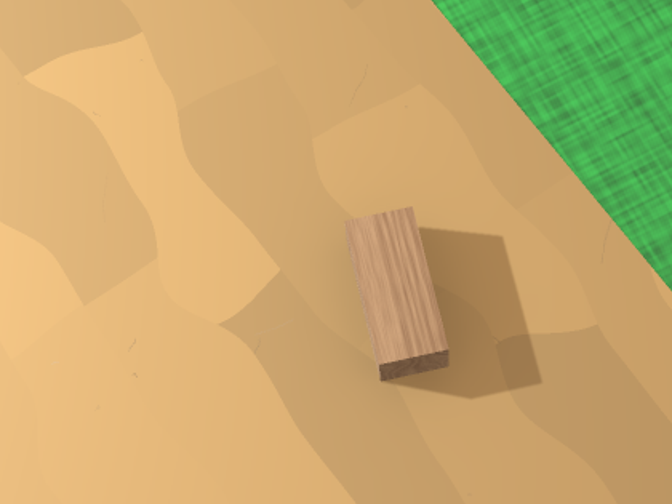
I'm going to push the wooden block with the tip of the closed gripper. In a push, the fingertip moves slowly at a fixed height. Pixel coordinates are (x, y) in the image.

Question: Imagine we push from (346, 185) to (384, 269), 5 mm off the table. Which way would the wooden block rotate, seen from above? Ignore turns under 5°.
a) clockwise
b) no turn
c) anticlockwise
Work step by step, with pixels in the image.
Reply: In the image, it goes mostly down.
The center of mass is at (396, 293).
The push's line passes through the center of mass.
Pushing down, through the center of mass, slides it with almost no turn.
Answer: b
